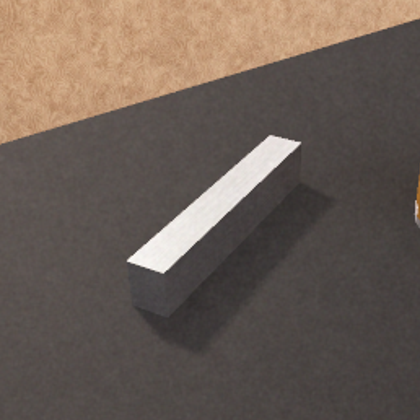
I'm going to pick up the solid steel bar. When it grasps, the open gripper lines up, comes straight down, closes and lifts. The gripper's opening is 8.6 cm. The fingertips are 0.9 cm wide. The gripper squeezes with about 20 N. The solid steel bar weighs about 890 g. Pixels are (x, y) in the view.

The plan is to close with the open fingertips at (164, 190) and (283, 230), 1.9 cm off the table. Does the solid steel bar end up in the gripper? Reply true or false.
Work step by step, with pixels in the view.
Way in: clear.
The fingers overlap it by 1.1 cm from their tips.
Width at the pads: 2.3 cm
Once gripped, the pads press on it head-on.
Weight: about 890 g
Center of mass: (224, 216), 0.1 cm horizontally from the middle of where it's gripped
The pads can hold that.
Answer: true
